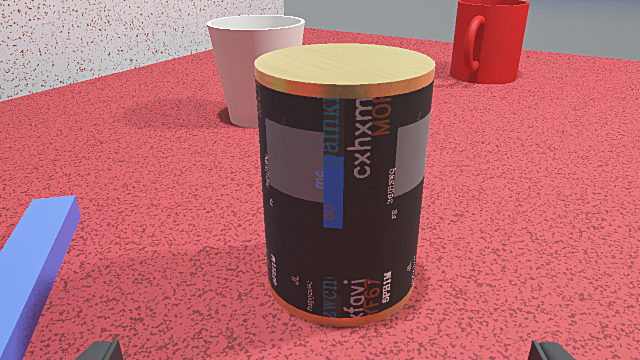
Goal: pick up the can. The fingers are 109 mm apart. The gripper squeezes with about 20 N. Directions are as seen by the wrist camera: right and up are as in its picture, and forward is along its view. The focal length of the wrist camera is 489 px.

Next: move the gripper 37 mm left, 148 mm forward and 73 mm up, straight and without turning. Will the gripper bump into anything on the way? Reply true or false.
true

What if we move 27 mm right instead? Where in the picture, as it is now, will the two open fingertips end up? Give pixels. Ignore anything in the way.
[221, 353] and [626, 354]

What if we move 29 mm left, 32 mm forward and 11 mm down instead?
[76, 351] and [401, 352]

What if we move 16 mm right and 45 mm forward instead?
[218, 309] and [519, 310]

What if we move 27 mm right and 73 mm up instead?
[223, 82] and [629, 81]

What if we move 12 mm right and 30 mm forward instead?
[196, 322] and [527, 322]

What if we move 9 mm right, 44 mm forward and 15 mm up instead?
[197, 268] and [500, 268]

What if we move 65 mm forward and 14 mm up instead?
[187, 260] and [458, 260]
